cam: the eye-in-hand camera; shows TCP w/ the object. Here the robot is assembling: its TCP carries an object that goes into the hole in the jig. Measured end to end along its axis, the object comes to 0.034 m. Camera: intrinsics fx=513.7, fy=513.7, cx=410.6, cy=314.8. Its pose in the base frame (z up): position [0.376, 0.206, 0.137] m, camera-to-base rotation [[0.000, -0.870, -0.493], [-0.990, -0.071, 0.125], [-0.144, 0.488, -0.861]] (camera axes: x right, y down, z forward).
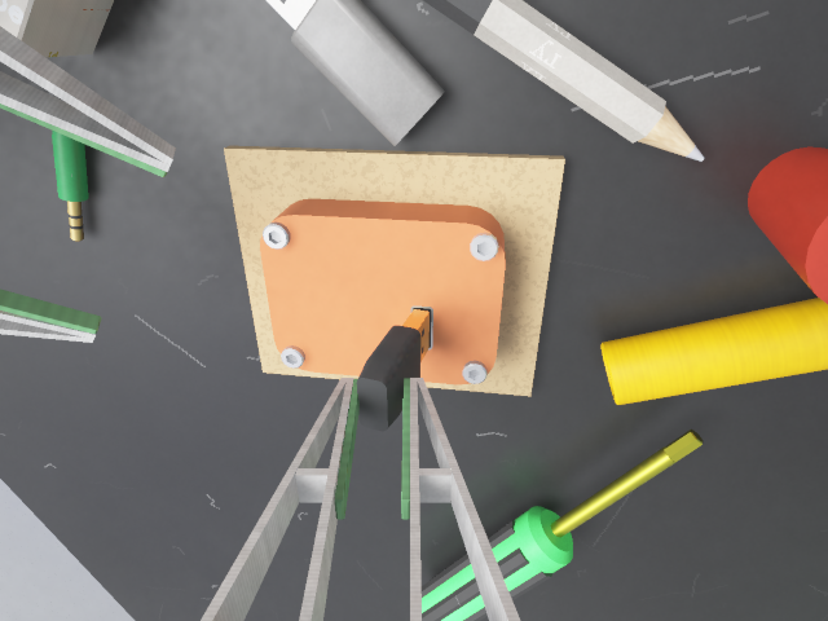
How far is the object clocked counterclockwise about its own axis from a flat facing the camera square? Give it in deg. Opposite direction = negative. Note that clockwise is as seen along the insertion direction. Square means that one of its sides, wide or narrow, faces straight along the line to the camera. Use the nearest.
+27.1

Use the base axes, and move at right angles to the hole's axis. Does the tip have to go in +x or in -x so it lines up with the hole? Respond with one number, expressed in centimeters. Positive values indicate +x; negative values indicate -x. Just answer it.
0.0

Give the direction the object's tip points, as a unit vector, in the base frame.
[0.00, -0.19, -0.98]

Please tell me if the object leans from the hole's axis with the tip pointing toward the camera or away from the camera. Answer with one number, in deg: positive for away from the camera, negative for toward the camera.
-2.4

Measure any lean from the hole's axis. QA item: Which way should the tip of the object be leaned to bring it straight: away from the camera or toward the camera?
The tip should be leaned 2.4° away from the camera.

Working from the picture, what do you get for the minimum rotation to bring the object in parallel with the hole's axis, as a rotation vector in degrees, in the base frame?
[11, 0, 0]

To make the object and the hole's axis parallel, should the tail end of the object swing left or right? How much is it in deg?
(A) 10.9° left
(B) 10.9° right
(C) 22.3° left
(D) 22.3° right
B

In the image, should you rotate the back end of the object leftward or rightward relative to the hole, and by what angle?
Rightward, 10.9°

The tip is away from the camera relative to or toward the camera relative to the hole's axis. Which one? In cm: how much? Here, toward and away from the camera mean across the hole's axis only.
0.0 cm
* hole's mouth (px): (421, 328)
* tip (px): (421, 329)
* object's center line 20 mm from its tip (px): (395, 370)
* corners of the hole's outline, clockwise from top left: (412, 307), (431, 308), (430, 348), (412, 346)
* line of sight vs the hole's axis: 31.7°
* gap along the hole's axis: 0.1 cm
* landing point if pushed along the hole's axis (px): (421, 328)
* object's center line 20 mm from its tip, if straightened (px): (410, 372)
